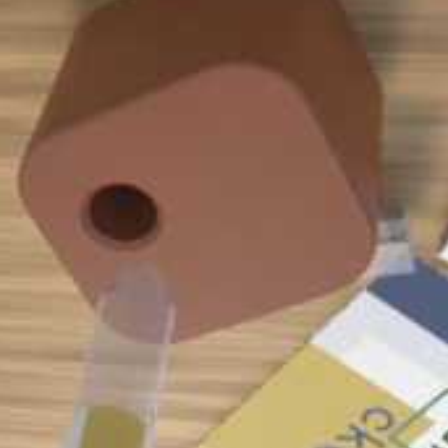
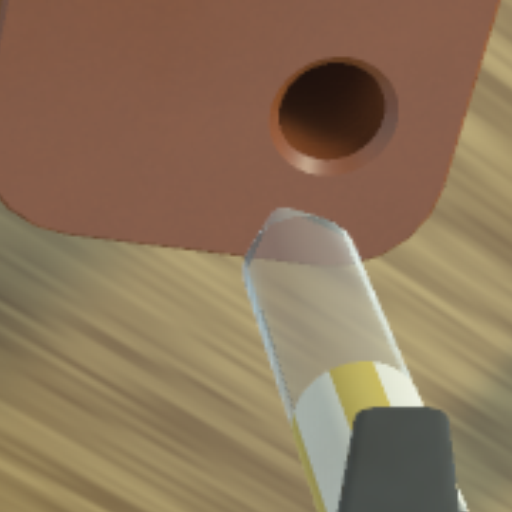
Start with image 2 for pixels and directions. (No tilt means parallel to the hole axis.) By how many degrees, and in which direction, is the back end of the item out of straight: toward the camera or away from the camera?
1.7°, toward the camera

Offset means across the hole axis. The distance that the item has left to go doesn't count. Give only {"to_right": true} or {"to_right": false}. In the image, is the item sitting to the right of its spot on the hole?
{"to_right": false}

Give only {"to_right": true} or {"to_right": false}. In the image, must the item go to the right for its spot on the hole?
{"to_right": true}

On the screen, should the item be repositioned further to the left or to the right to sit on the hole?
It should be repositioned further to the right.

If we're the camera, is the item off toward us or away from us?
toward us

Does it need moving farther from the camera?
Yes.
